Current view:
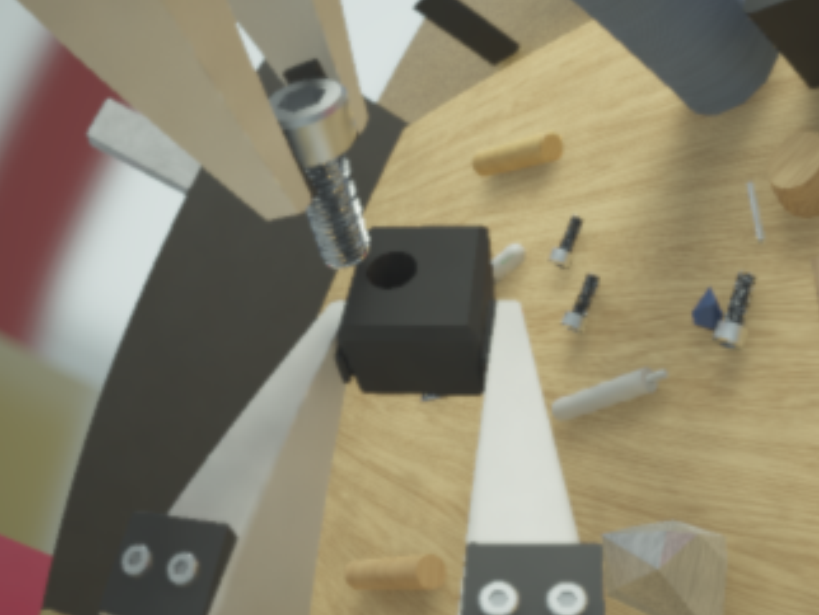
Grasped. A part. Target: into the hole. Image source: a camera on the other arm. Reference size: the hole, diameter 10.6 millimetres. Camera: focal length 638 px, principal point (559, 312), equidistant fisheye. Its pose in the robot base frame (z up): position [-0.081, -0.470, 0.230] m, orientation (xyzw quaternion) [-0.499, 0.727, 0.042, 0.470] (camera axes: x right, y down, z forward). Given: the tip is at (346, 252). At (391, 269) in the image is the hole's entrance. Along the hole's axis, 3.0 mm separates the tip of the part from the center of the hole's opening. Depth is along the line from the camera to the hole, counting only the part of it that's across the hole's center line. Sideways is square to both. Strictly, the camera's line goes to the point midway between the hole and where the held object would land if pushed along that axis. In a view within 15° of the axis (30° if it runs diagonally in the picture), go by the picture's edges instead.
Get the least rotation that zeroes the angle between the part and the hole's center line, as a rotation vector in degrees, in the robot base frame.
[0, 0, 0]
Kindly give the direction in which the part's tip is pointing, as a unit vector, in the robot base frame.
[0.00, 0.73, -0.68]
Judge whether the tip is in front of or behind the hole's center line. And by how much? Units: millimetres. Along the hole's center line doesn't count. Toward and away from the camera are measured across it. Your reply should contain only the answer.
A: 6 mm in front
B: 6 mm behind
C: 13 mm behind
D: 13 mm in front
B
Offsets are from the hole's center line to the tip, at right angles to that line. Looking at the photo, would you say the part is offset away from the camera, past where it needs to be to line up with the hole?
Yes
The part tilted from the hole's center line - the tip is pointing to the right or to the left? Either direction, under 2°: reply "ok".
ok
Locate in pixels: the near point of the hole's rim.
(397, 287)
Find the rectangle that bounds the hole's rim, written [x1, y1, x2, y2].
[366, 251, 417, 289]
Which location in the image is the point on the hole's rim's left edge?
(366, 277)
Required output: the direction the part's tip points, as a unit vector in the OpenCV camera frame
[-0.01, 0.65, 0.76]
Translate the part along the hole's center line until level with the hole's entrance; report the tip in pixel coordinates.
(349, 262)
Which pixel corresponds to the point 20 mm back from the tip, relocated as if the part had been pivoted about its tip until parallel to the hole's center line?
(322, 174)
